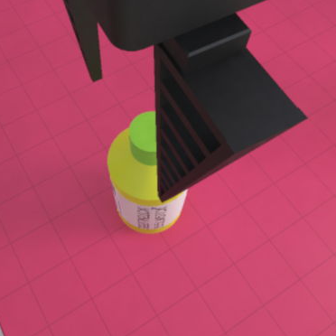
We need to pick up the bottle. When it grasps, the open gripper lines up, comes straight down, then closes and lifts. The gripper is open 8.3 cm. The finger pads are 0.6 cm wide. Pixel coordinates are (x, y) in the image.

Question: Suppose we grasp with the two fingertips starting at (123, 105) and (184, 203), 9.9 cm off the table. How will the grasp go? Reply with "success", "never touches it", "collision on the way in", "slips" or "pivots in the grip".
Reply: success
